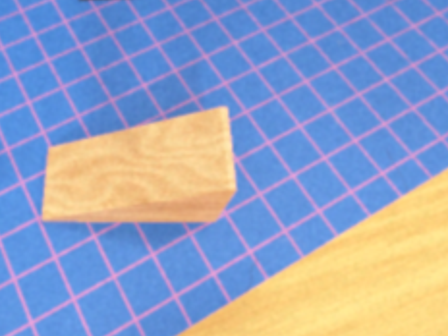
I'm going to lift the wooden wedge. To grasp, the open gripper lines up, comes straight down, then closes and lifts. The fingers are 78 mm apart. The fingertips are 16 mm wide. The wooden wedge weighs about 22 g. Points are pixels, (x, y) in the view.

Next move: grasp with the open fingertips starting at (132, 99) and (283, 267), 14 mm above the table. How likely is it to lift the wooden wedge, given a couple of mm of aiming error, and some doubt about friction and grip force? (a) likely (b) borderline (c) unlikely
b
